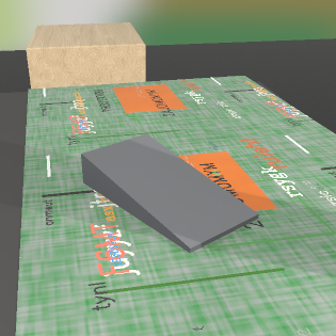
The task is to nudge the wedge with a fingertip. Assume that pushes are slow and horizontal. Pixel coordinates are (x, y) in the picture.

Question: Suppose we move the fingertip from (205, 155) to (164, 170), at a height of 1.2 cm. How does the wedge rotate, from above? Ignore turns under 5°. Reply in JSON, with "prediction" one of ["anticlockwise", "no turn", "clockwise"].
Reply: {"prediction": "no turn"}
